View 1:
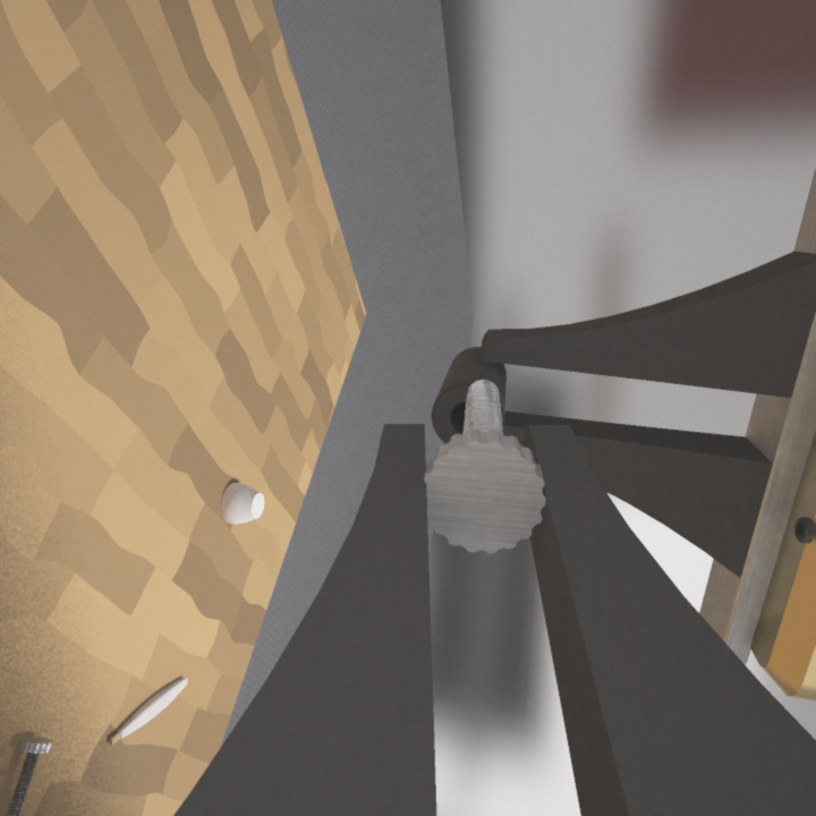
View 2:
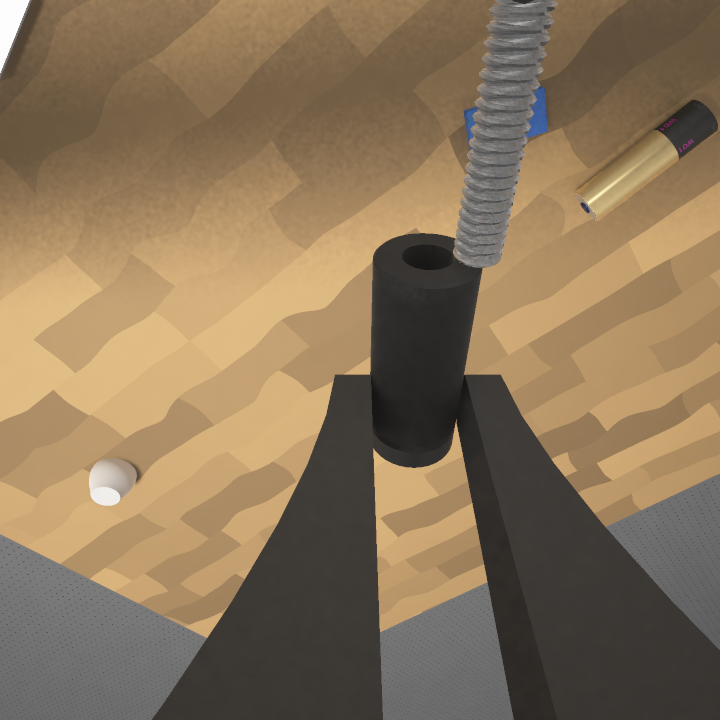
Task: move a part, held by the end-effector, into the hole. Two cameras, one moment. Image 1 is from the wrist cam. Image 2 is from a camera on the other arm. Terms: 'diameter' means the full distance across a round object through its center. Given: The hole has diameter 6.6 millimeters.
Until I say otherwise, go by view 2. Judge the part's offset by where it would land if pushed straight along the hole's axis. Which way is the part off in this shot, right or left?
It's off to the right.
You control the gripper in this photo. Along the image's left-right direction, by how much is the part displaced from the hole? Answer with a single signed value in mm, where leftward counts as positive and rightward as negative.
-6 mm
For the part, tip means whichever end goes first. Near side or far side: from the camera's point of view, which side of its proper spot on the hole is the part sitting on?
Near side
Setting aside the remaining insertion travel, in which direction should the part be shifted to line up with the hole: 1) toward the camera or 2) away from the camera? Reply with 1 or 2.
2
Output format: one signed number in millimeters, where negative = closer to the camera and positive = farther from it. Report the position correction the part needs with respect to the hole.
1
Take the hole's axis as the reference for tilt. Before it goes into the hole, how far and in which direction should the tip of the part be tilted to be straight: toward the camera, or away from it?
3° toward the camera
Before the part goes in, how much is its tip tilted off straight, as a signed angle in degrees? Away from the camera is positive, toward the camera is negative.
+3°
